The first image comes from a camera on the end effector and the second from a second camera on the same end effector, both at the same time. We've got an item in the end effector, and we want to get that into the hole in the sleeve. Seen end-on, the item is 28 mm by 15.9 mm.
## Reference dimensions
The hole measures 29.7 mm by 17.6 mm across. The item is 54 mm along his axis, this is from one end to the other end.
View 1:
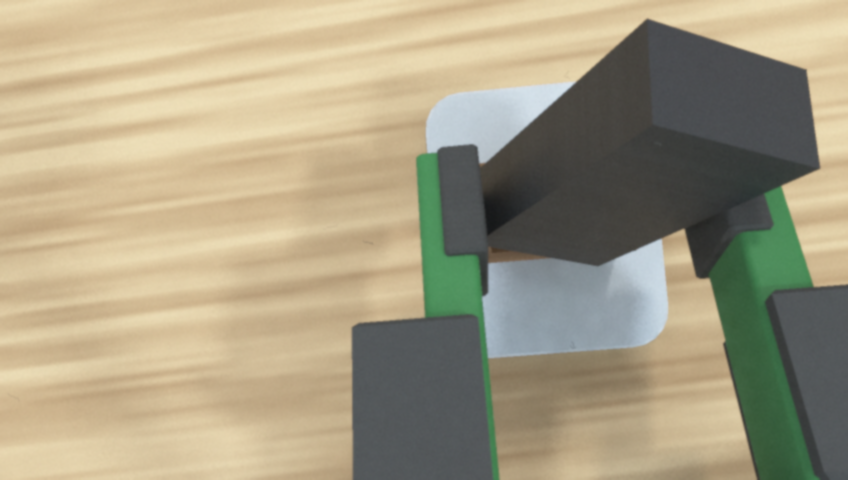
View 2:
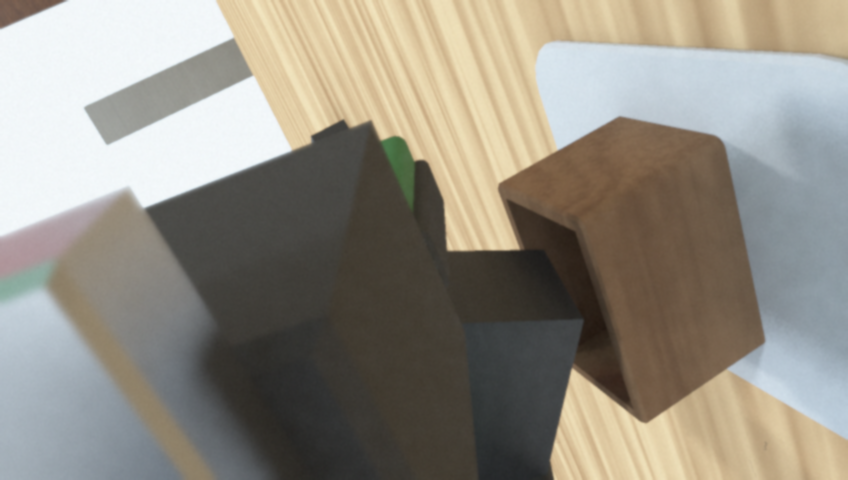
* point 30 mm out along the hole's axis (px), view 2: (384, 416)
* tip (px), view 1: (538, 218)
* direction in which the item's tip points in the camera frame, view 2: [0.99, -0.01, 0.17]
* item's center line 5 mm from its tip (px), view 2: (509, 367)
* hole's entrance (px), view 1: (556, 206)
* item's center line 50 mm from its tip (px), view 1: (716, 107)
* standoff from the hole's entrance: 7.7 mm
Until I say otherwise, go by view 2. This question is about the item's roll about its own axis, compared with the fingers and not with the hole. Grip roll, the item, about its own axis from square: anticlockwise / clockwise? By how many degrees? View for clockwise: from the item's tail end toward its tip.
clockwise, 8°
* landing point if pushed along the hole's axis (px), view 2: (589, 337)
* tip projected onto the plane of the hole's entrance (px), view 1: (534, 221)
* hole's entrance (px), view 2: (568, 302)
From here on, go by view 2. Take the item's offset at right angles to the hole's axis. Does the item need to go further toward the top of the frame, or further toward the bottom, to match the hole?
Further toward the top
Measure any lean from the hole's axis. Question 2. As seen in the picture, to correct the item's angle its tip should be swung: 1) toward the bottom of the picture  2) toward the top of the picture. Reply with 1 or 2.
2
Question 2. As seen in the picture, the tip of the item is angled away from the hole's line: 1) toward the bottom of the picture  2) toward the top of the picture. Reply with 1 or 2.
1
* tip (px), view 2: (544, 365)
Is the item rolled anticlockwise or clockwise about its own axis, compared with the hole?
clockwise
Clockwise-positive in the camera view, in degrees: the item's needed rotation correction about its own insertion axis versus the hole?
-11°
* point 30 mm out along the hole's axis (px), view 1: (580, 191)
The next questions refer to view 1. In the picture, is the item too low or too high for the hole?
It's too low in the picture.
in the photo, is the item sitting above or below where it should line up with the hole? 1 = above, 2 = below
2
